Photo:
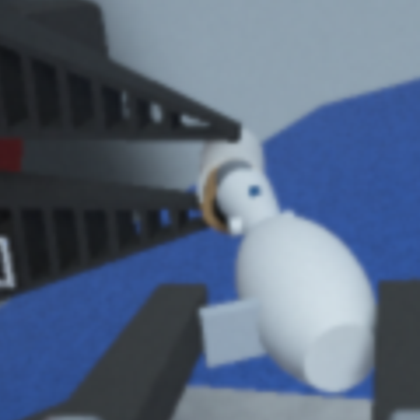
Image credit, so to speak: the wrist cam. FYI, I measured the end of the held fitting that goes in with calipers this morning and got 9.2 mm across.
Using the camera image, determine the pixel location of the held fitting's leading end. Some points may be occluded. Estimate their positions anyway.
(234, 177)

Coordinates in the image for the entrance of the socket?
(232, 207)

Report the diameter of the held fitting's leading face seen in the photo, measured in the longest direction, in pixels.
38

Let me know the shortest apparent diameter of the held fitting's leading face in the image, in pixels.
35

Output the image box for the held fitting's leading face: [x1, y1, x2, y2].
[215, 159, 252, 194]

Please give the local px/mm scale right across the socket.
4.2

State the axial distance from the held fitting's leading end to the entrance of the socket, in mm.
7.9

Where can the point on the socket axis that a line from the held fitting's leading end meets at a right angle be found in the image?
(231, 220)

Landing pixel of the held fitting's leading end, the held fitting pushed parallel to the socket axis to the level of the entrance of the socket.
(234, 165)

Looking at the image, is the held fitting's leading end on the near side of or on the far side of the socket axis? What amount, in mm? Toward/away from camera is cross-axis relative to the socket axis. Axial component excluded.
11.0 mm to the near side

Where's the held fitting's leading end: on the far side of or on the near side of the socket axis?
near side

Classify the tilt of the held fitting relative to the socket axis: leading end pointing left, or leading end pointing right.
left

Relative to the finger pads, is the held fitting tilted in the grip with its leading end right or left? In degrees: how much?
22° left
